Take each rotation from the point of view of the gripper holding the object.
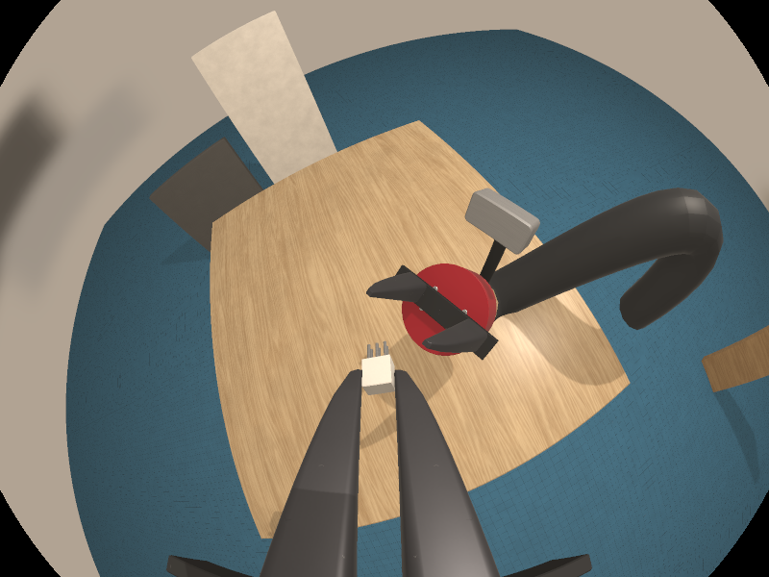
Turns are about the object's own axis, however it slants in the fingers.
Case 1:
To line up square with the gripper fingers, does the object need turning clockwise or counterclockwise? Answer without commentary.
Clockwise
